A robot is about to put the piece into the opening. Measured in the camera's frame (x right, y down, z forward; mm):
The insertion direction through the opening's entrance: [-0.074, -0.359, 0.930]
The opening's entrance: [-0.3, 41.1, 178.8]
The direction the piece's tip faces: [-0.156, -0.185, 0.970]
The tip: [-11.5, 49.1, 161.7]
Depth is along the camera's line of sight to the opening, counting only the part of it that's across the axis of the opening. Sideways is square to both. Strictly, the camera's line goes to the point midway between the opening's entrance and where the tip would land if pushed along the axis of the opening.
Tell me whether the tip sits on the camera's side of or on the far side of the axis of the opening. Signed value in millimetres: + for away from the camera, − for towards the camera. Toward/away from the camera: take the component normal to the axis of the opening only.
0.7
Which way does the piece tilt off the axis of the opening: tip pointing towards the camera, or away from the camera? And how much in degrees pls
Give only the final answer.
10 degrees away
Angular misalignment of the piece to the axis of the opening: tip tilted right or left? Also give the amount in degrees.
5 degrees left
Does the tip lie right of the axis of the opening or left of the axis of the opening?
Left
